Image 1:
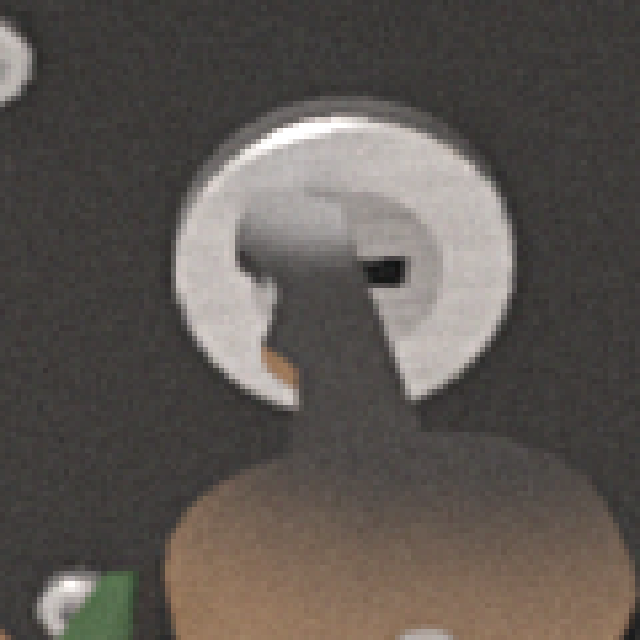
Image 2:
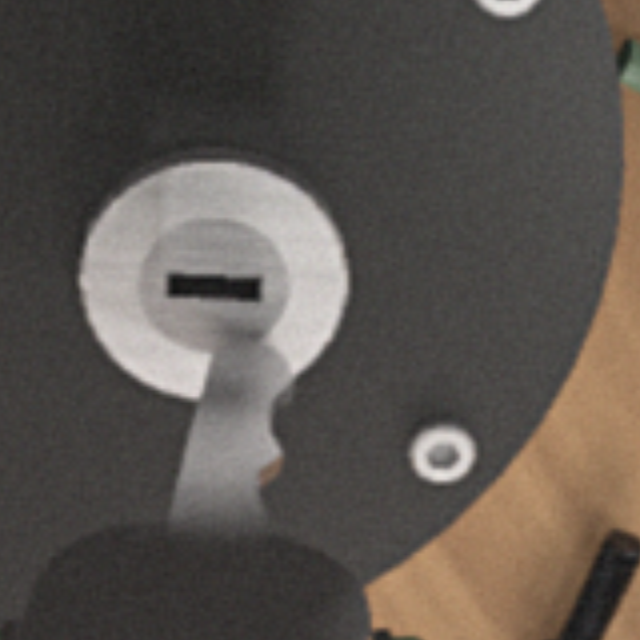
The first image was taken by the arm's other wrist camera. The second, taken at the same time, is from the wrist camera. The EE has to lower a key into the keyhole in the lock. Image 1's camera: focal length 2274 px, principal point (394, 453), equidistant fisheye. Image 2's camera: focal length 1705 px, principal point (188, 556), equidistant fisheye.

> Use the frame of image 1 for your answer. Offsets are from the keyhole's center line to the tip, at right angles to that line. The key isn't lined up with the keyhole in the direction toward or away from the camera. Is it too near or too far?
Too near
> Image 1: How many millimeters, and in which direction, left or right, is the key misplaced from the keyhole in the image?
4.7 mm, left
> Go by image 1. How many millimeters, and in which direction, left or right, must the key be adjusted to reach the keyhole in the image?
4.7 mm, right
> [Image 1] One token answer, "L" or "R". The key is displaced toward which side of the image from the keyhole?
L
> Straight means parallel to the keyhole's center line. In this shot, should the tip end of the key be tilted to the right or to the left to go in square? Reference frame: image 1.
It should be tilted to the right.
